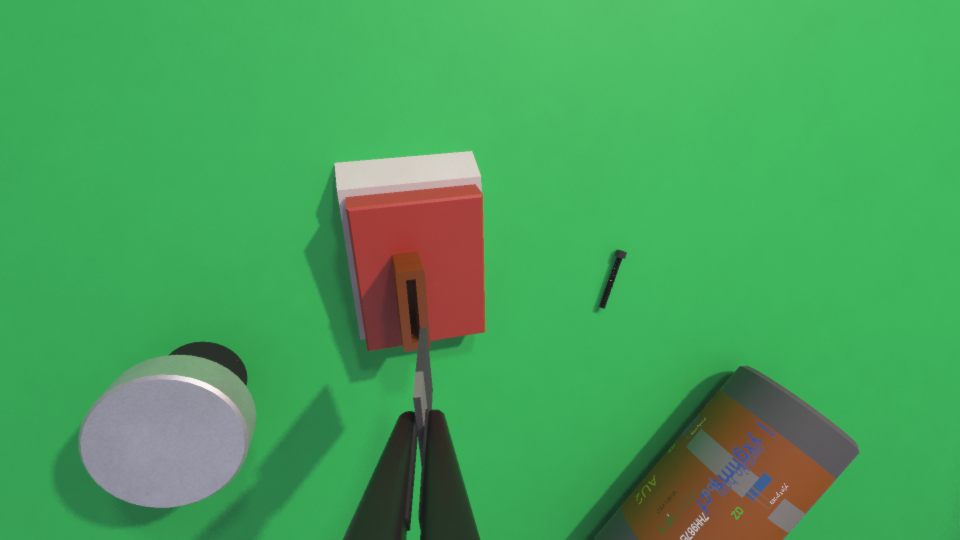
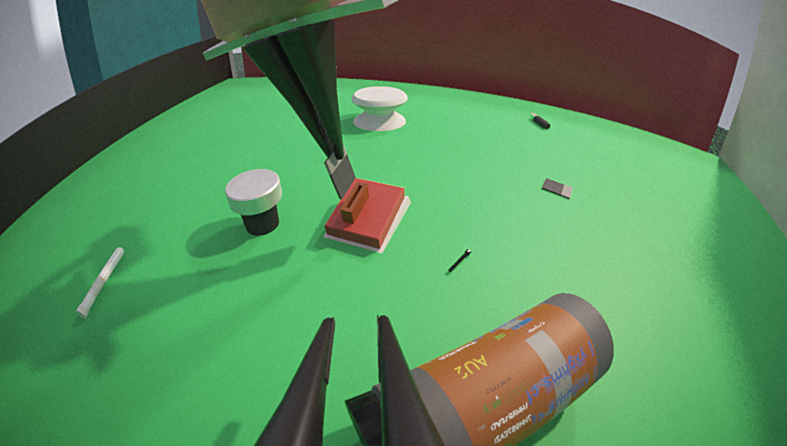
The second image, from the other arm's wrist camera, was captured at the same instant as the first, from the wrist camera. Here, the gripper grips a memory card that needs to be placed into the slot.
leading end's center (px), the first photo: (426, 359)
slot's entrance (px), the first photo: (413, 312)
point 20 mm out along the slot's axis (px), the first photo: (422, 346)
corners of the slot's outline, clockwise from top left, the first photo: (405, 280), (415, 279), (421, 341), (412, 343)
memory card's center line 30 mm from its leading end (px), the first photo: (421, 427)
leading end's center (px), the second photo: (348, 188)
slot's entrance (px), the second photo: (354, 196)
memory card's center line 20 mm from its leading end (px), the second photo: (339, 166)
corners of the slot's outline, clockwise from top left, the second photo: (358, 184), (362, 185), (349, 208), (345, 207)
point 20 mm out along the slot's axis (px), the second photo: (350, 176)
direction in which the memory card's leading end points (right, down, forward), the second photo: [0.23, 0.70, 0.68]
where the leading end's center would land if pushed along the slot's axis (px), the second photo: (351, 203)
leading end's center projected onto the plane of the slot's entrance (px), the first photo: (419, 331)

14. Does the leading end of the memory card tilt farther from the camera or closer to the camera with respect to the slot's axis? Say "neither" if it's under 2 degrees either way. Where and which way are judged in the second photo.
closer

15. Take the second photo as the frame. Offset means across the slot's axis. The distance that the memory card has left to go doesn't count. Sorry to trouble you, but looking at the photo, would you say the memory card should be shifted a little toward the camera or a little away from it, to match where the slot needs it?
away

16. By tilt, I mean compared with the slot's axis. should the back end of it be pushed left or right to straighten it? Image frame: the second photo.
right

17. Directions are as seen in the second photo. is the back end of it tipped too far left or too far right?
left

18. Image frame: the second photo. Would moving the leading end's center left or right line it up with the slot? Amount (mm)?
right, 3.3 mm

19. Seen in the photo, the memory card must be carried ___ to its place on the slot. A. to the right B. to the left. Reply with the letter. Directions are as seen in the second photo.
A

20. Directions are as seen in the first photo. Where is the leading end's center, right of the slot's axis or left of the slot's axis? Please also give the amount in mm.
right, 0.3 mm
